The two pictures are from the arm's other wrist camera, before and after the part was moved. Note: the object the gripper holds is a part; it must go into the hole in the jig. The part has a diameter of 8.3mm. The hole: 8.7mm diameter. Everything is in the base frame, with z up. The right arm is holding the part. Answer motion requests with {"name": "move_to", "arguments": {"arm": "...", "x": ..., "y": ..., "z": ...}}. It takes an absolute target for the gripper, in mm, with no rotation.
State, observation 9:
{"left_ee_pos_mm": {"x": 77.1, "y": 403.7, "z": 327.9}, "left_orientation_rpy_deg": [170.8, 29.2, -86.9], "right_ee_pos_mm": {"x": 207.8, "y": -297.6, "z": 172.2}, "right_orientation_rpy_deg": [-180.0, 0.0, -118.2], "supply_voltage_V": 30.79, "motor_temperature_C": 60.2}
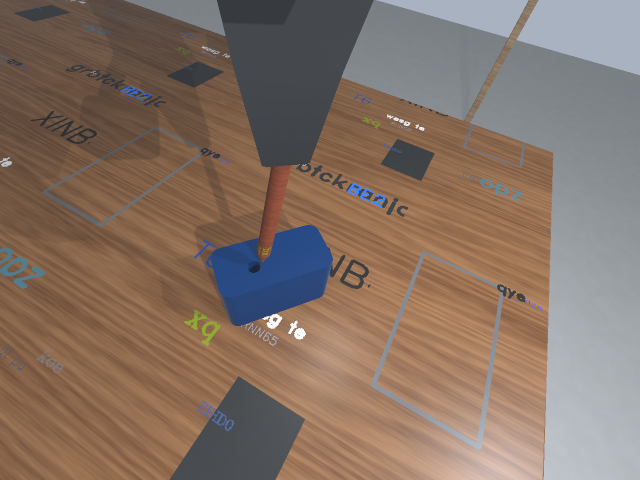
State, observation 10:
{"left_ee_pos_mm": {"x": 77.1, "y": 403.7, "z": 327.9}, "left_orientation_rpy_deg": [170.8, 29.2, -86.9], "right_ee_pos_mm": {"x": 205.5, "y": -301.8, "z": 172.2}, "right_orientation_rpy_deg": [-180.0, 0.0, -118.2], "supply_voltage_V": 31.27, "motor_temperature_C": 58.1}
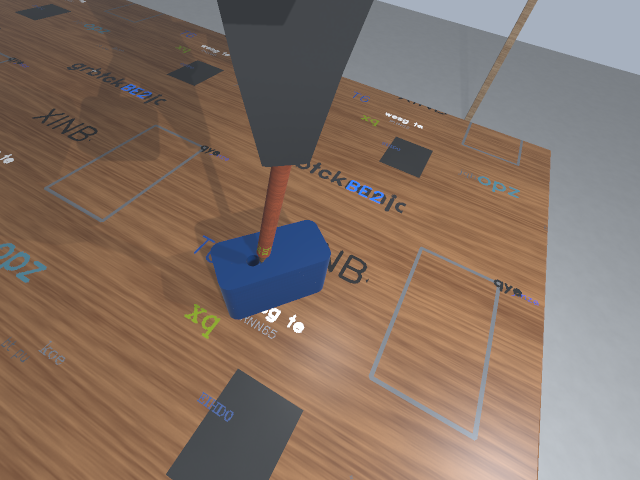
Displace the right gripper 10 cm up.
{"name": "move_to", "arguments": {"arm": "right", "x": 205.5, "y": -301.8, "z": 272.2}}
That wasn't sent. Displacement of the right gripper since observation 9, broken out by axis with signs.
{"x": -2.3, "y": -4.2, "z": 0.0}
